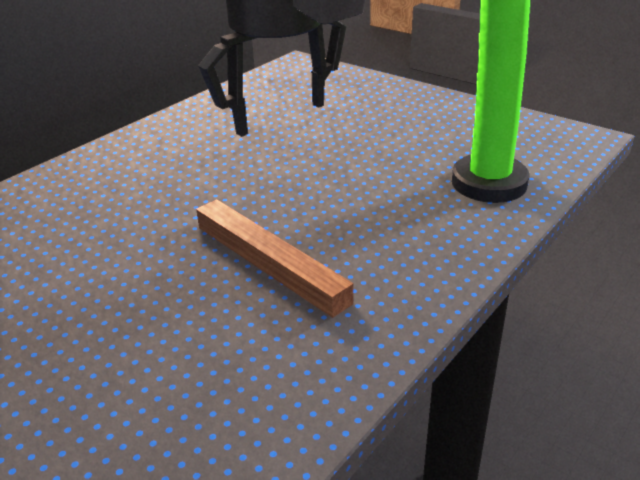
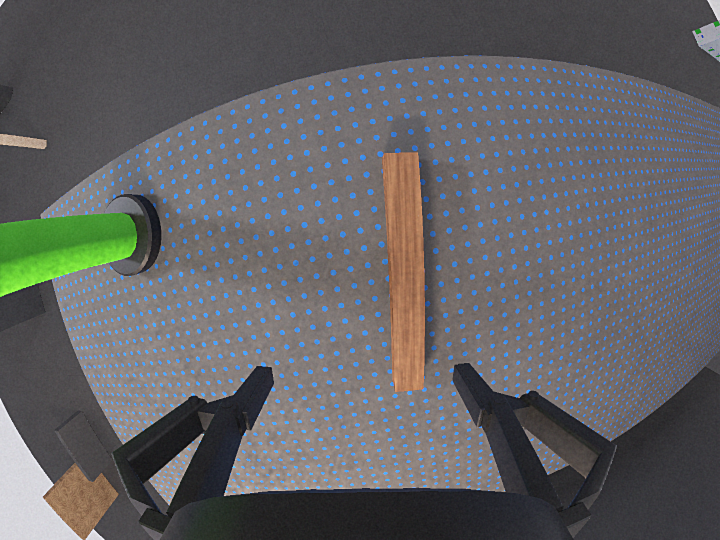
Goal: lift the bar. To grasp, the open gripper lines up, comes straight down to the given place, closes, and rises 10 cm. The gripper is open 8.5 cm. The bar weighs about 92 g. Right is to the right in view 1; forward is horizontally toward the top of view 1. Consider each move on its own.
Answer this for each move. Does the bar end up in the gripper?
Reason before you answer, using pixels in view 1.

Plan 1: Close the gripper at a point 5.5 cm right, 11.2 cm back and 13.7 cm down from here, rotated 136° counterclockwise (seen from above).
Open fingertips: (297, 301) and (387, 302)
Their height above the table: 0.8 cm
Way in: clear.
The fingers overlap it by 1.8 cm from their tips.
They meet a corner or a slope.
That's too steep for friction to hold.
Answer: No.

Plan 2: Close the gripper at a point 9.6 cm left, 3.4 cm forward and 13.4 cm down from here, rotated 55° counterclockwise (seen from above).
Open fingertips: (205, 198) and (202, 240)
Their height above the table: 1.0 cm
Way in: clear.
The fingers overlap it by 1.5 cm from their tips.
They only catch its edge, so the first finger pushes it aside.
Answer: No.

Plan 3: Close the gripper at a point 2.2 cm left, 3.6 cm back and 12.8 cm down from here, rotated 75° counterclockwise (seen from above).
Open fingertips: (250, 229) and (282, 272)
Their height above the table: 1.6 cm
Way in: a finger hits the bar at (251, 220).
Answer: No.
